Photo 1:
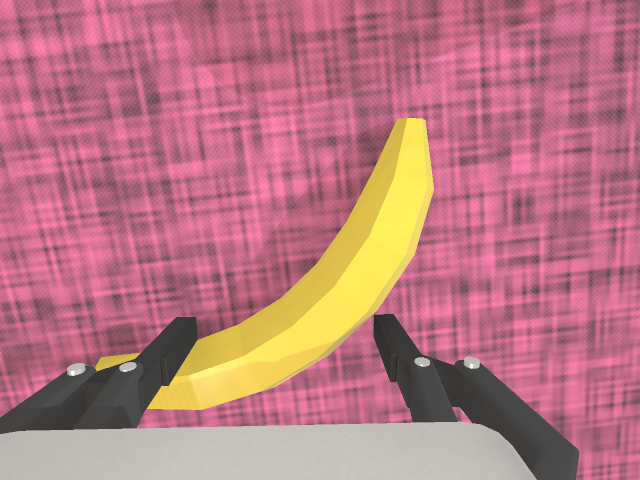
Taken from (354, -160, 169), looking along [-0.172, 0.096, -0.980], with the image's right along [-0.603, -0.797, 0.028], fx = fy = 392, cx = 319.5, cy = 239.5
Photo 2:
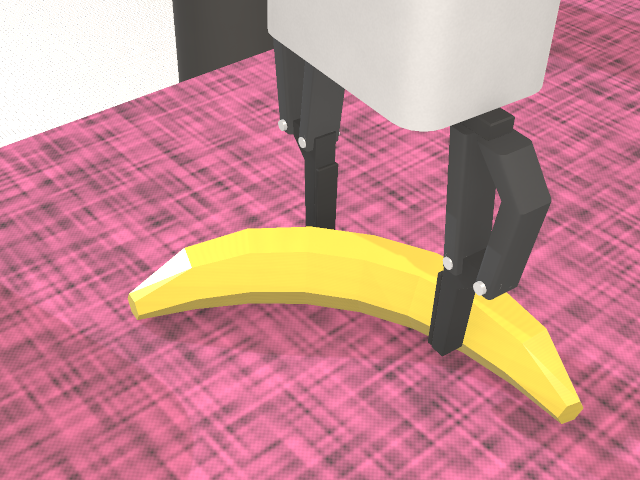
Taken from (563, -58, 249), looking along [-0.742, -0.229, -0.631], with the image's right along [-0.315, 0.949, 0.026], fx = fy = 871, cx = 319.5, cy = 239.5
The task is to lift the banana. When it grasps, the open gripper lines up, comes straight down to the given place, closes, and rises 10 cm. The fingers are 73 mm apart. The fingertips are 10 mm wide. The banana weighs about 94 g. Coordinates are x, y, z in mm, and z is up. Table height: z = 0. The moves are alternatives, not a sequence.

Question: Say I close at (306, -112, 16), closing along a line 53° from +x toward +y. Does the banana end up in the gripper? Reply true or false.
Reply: false

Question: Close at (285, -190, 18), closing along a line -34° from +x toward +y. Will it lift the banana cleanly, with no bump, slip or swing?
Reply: No

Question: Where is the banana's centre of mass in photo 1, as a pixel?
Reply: (291, 309)
